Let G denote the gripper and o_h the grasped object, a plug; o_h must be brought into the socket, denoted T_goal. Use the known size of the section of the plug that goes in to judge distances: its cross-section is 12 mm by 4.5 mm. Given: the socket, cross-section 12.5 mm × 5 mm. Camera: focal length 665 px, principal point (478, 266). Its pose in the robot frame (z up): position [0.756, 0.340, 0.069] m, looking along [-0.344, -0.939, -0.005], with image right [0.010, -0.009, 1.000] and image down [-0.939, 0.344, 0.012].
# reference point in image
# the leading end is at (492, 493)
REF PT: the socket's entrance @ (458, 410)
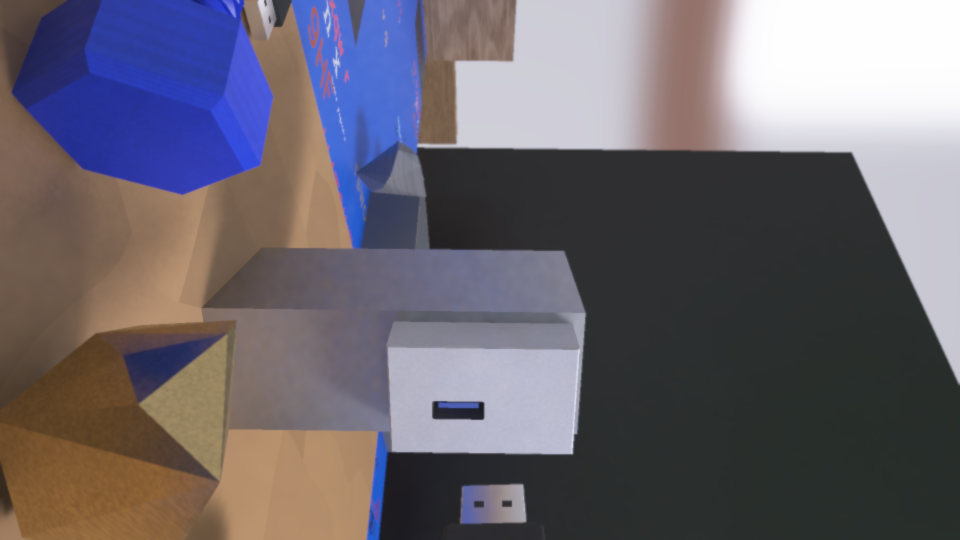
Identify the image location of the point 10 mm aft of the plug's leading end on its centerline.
(493, 529)

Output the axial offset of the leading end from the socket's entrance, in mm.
28.4 mm

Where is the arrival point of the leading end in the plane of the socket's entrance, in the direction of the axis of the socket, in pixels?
(491, 414)

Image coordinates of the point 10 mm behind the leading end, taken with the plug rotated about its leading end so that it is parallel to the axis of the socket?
(493, 529)

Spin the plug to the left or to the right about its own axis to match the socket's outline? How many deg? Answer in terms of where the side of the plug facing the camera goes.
Right, 3 deg

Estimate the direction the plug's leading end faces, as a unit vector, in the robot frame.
[0.00, -1.00, 0.00]

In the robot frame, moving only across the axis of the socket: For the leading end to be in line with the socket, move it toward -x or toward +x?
+x

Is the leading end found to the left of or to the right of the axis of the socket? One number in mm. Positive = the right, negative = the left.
8.0

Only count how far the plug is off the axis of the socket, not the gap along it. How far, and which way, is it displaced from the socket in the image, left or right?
8.0 mm right

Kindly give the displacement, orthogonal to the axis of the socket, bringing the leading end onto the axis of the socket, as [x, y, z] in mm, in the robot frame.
[0.9, 0.0, -7.9]

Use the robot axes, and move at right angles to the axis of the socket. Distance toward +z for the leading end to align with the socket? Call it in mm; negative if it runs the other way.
-7.9

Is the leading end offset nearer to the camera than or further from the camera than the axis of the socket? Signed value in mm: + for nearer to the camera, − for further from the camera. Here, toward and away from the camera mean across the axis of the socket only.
-0.8
